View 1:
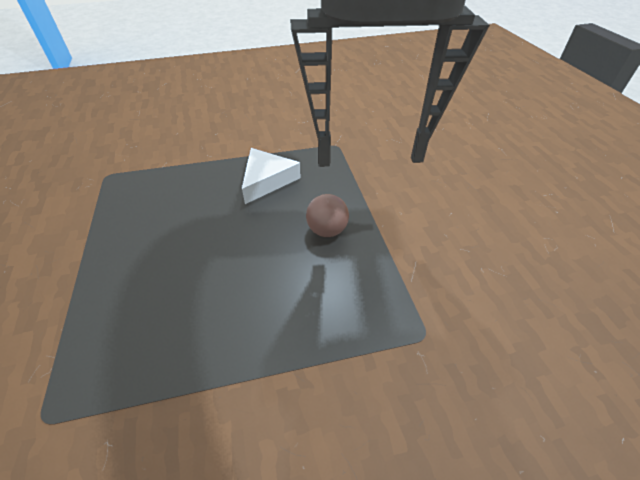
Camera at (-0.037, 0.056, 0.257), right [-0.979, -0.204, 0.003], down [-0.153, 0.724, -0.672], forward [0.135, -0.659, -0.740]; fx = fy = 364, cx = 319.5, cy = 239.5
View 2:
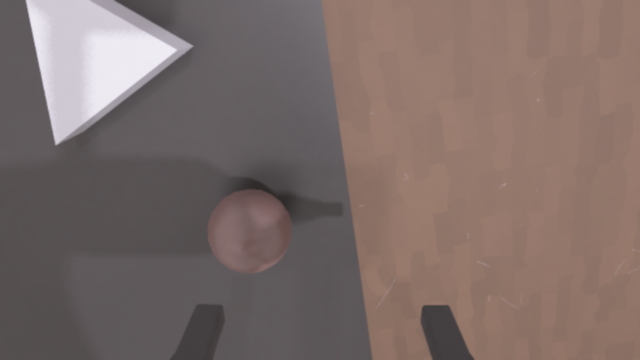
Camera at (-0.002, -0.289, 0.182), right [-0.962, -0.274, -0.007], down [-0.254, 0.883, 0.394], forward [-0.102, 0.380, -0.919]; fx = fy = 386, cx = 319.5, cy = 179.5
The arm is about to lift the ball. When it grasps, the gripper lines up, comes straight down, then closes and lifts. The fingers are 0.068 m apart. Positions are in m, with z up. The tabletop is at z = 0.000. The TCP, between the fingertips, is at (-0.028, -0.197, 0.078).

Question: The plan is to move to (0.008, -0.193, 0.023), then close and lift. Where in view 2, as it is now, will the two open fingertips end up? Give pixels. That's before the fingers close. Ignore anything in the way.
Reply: (176, 220) and (320, 220)

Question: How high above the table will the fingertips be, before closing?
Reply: 0.023 m

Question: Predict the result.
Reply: It's held firmly, and lifts cleanly.
